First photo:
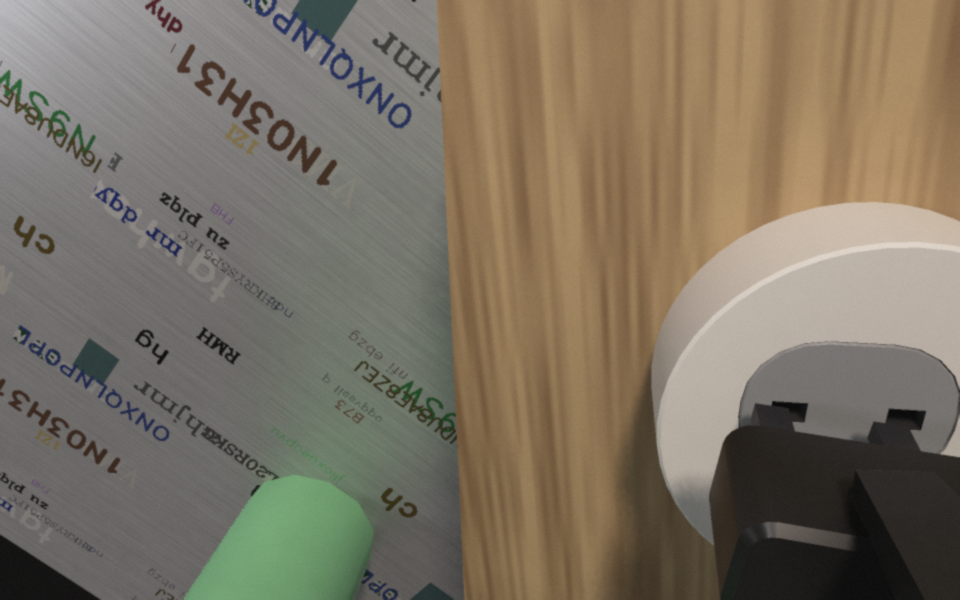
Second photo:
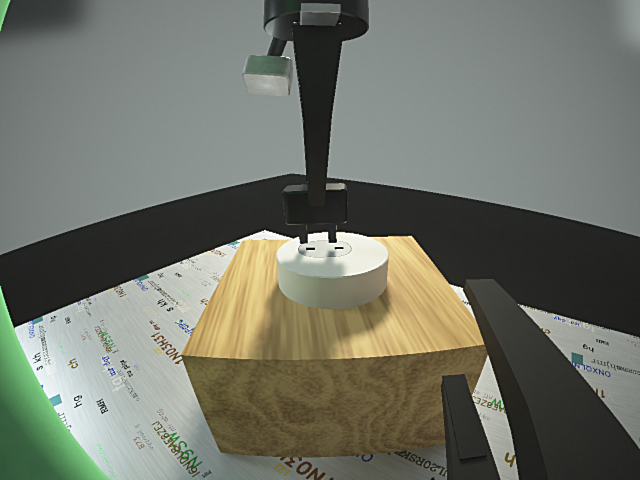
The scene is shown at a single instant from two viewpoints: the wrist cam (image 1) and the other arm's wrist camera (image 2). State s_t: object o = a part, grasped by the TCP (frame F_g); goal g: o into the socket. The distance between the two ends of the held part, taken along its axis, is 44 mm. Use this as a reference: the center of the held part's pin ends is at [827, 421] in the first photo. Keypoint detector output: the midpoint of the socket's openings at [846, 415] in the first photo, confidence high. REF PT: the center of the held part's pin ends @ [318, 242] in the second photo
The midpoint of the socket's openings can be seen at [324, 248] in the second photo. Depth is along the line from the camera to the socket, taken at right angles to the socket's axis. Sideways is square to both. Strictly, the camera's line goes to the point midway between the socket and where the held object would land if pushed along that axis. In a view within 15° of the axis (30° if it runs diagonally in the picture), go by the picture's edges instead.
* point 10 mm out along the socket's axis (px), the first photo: [861, 445]
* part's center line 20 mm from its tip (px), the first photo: [852, 492]
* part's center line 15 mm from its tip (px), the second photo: [317, 224]
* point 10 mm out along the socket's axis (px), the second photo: [324, 236]
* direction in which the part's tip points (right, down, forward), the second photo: [0.06, 0.92, 0.39]
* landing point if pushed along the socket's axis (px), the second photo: [318, 247]
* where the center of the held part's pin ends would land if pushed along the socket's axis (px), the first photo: [821, 408]
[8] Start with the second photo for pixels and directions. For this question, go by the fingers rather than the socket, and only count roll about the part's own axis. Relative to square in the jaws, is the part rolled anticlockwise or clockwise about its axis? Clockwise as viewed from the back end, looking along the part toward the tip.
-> clockwise
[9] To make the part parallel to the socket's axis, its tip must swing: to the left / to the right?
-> left
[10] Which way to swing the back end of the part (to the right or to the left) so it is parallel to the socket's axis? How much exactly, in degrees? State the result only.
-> 2 deg right
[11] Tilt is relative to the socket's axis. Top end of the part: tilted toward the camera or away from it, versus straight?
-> Toward
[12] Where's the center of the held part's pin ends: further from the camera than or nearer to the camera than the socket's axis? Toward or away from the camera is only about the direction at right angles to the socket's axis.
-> further
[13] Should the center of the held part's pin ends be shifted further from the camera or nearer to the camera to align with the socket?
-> nearer
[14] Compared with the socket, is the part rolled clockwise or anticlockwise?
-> clockwise
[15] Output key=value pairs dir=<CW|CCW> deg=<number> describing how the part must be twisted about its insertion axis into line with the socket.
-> dir=CCW deg=5
